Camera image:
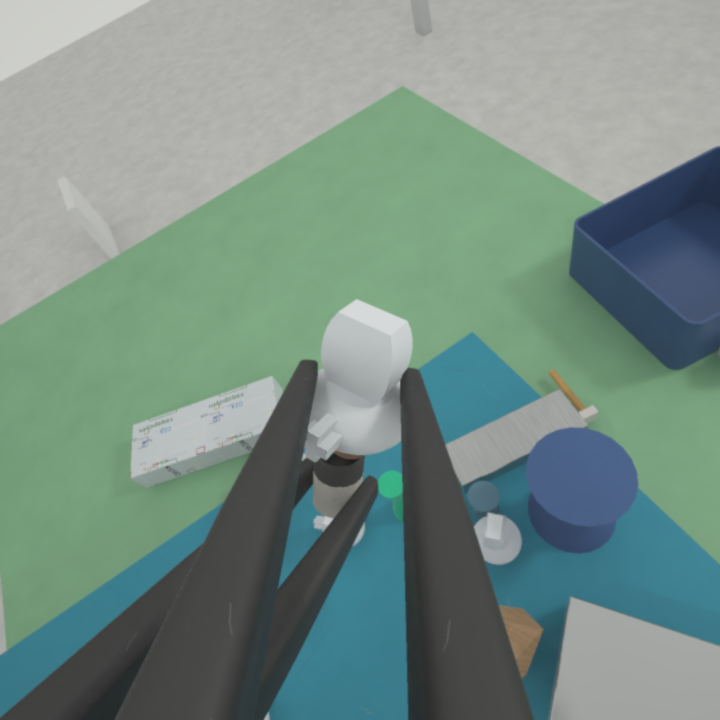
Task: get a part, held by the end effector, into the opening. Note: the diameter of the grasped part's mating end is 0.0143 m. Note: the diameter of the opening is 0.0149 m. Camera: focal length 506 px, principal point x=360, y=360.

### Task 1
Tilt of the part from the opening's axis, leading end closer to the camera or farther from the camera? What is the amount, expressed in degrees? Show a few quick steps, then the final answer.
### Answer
If it were straight, the part would be seen about 48° from end-on
It's seen about 45° from end-on
Its back end leans 48 - 45 = 3° closer to the camera, so its leading end points farther from the camera
Answer: 3° farther
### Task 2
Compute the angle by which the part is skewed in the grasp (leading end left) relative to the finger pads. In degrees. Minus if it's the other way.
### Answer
4
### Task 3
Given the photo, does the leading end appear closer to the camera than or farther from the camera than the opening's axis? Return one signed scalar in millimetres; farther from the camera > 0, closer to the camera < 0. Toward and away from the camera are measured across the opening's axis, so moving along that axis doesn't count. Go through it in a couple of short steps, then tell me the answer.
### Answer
Leading end at x=349, y=443, opening at x=339, y=450
Gap along the axis ≈ 9.8 mm
Pushed straight in, it lands at x=348, y=465
Its miss has a component of 14.0 px closer to the camera
Scale that way ≈ 2.11 px/mm
Offset = 14.0 / 2.11 = 6.6 mm
Answer: -6.6
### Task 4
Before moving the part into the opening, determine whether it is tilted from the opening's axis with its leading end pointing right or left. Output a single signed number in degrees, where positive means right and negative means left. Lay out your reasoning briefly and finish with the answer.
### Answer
Leading end at x=349, y=443
30 mm back along its center line: x=363, y=368
If it were straight, that would be at x=355, y=364
The difference has a component of 7.7 px right
At about 3.51 px/mm, that's 7.7 / 3.51 = 2.2 mm
Its back end leans asin(2.2 / 30) = 4° that way, so its leading end points left
Answer: -4
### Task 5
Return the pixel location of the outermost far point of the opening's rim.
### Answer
x=341, y=436
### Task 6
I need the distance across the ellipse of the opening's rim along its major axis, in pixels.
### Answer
44
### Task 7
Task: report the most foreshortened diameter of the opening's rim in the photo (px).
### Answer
30
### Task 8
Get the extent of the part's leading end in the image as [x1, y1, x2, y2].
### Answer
[328, 427, 370, 459]
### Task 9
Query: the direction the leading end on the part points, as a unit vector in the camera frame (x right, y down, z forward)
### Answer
[-0.14, 0.80, 0.59]
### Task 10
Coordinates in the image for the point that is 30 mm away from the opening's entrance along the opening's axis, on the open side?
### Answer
x=344, y=378
